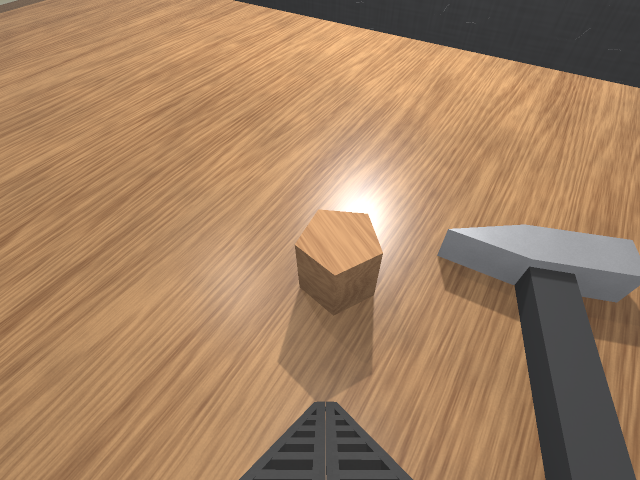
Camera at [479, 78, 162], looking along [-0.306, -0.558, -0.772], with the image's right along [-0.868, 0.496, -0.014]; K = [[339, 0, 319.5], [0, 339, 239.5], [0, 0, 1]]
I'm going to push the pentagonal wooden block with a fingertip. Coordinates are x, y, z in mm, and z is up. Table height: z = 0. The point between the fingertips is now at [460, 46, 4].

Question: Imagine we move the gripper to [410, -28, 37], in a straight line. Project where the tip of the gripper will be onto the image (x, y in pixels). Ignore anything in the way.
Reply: [335, 205]

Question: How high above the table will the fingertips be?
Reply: 37 mm

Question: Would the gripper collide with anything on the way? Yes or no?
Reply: Yes
